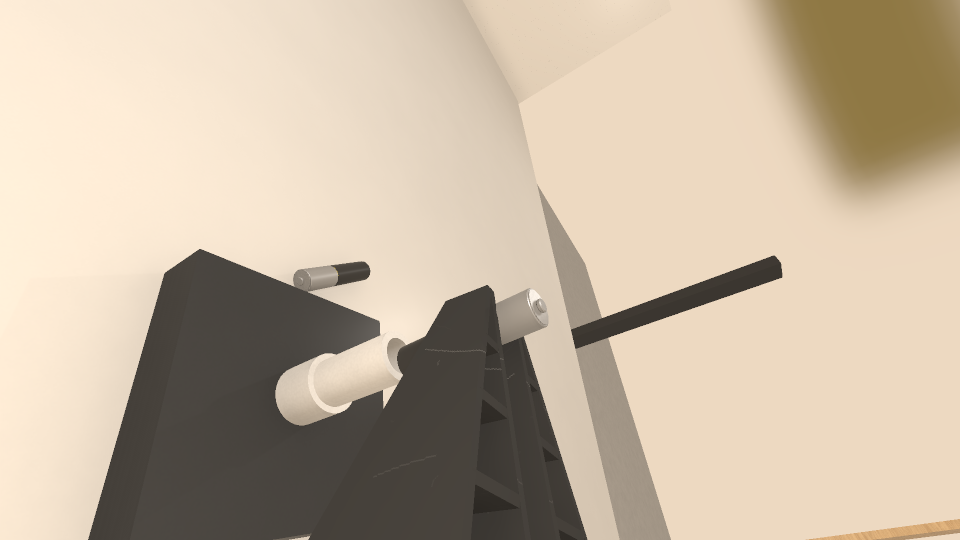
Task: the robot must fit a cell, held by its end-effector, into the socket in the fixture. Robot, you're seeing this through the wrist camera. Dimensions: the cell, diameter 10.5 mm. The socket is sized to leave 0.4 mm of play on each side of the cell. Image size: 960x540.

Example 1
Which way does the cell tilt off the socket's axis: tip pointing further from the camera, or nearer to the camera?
Further
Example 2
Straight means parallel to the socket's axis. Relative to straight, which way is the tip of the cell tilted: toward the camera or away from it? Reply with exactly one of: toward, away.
away
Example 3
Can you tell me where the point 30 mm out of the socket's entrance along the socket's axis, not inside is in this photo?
[483, 321]
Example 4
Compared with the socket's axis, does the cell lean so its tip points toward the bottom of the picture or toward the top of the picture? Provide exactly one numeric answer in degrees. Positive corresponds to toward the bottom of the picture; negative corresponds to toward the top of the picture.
2
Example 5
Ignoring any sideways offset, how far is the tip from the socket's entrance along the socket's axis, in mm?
4.0 mm
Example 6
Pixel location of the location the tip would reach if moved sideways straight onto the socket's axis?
[409, 351]
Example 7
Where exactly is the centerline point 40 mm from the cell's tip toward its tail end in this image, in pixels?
[525, 312]
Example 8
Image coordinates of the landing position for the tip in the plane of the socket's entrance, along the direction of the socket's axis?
[398, 367]
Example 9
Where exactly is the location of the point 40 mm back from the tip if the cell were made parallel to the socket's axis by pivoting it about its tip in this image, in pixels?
[530, 315]
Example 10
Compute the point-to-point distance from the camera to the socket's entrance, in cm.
12.6 cm
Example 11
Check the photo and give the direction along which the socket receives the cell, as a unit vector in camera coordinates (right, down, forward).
[-0.85, 0.39, 0.35]
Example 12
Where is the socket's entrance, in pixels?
[399, 355]
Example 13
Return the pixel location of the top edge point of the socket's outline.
[393, 338]
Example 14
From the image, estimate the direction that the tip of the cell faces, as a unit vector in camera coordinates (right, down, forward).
[-0.81, 0.42, 0.41]
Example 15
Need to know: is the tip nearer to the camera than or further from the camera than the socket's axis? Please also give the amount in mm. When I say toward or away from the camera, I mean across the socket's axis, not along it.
Nearer, 2.6 mm
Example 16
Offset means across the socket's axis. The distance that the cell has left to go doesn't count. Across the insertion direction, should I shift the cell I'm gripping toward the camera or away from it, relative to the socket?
I should shift it away from the camera.
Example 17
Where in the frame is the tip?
[408, 363]
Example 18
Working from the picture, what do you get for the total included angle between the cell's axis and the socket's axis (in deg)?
4°
